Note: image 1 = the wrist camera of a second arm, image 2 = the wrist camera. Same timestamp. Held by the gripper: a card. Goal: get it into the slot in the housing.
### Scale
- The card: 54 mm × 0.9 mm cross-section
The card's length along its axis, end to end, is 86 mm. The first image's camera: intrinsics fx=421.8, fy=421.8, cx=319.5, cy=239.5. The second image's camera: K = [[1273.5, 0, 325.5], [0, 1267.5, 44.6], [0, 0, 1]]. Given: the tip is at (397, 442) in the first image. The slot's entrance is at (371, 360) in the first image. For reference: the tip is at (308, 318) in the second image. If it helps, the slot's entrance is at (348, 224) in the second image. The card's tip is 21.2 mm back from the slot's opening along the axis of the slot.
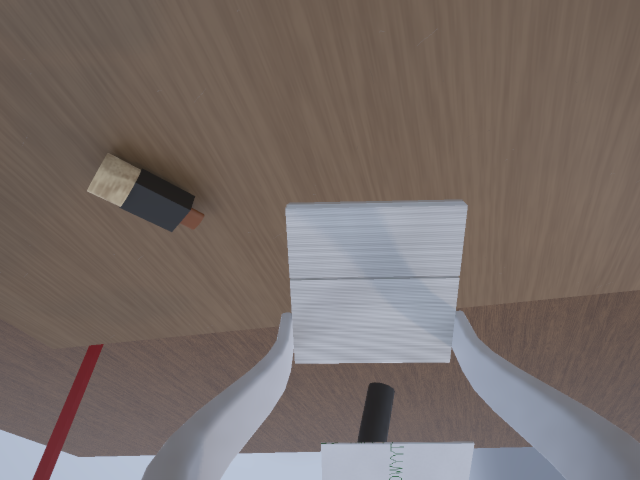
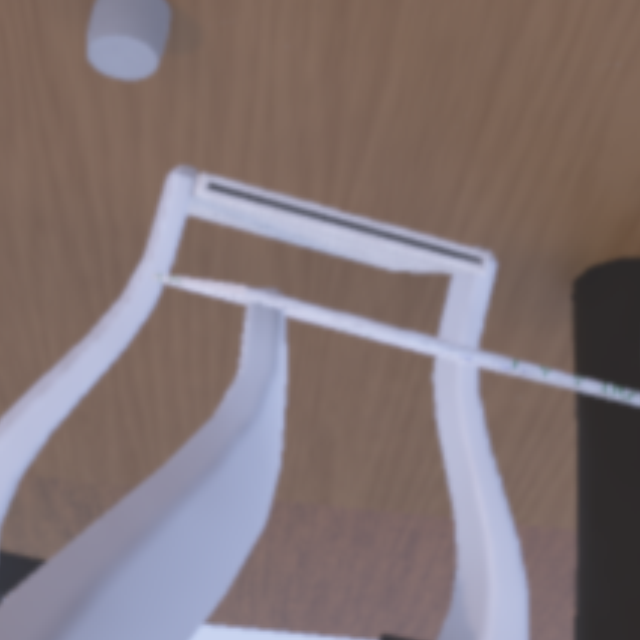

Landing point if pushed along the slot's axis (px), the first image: (400, 396)
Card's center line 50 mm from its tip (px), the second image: (396, 337)
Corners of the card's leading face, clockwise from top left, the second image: (160, 275), (452, 354), (451, 359), (158, 281)
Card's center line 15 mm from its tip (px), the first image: (395, 472)
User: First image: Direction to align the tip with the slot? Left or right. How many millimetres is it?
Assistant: Left, 10.5 mm
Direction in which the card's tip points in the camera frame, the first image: [-0.03, -0.92, -0.39]
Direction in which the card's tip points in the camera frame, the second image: [-0.24, 0.16, 0.96]
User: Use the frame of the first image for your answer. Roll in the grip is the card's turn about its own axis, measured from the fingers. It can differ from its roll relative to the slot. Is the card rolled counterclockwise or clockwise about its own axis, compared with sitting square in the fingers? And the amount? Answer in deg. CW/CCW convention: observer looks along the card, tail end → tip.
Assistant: Clockwise, 16 degrees
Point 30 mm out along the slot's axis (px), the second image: (394, 220)
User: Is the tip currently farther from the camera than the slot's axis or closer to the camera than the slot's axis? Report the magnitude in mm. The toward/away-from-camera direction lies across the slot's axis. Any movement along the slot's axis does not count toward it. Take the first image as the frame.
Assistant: Closer, 17.2 mm
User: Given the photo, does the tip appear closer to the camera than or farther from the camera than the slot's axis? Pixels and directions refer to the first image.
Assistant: Closer
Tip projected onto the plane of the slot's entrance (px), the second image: (282, 312)
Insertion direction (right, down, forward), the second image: [-0.24, 0.16, 0.96]
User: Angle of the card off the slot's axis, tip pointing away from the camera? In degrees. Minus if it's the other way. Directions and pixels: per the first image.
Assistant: 0
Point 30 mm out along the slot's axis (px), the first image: (369, 420)
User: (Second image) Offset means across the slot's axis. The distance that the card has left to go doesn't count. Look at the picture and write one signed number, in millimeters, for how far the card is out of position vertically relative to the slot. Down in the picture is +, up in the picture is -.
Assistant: +16.0 mm
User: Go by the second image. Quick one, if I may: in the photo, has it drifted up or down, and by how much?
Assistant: Down, 16.0 mm
